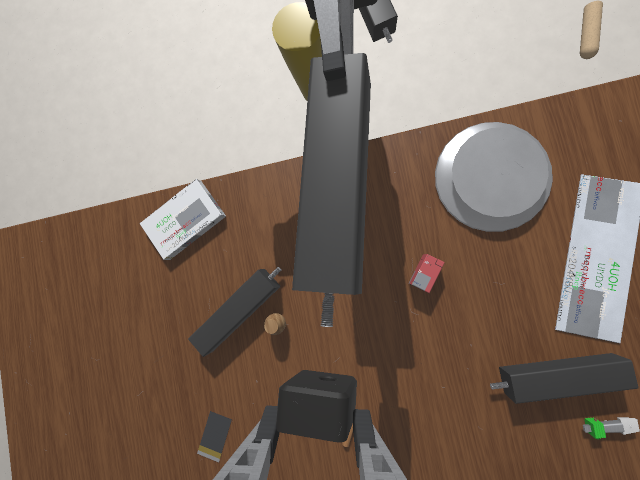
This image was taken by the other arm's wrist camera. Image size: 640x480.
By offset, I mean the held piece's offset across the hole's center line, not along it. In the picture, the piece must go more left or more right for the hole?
More right

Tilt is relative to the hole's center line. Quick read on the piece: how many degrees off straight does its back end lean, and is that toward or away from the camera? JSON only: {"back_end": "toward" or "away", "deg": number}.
{"back_end": "toward", "deg": 2.9}

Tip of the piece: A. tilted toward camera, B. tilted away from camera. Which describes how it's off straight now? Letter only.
B

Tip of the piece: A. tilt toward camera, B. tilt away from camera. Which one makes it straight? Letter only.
A
